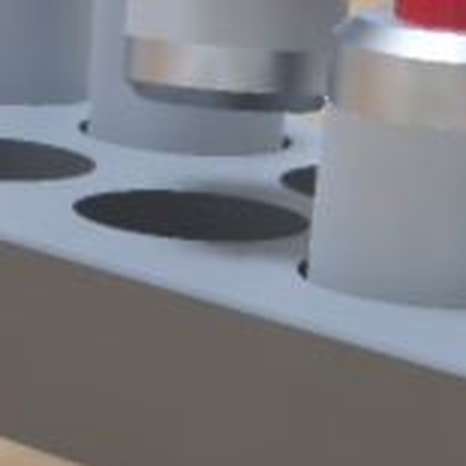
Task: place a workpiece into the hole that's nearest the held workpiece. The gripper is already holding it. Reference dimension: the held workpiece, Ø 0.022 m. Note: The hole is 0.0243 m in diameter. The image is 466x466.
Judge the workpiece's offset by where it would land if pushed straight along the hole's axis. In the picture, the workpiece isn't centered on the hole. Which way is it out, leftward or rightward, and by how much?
Rightward, 2.8 mm

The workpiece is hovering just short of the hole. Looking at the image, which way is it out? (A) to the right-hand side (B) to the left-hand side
A

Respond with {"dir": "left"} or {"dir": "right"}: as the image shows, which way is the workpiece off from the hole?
{"dir": "right"}

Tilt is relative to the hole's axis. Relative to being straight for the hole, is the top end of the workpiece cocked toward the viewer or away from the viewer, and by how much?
Away from the viewer, 6°
